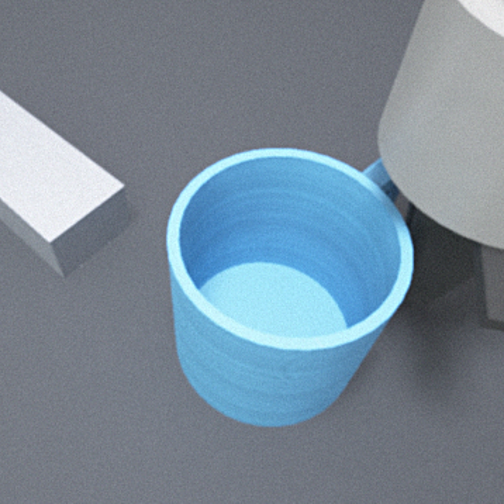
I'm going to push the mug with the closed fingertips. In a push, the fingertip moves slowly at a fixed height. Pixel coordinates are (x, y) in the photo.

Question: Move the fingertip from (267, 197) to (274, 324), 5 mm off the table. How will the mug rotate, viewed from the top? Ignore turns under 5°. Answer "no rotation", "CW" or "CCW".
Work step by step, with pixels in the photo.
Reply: In the photo, it goes mostly down.
The center of mass is at (283, 292). Projected to the push's height, it's at (275, 322).
The push's line passes through the center of mass.
Pushing down, through the center of mass, slides it with almost no turn.
Answer: no rotation
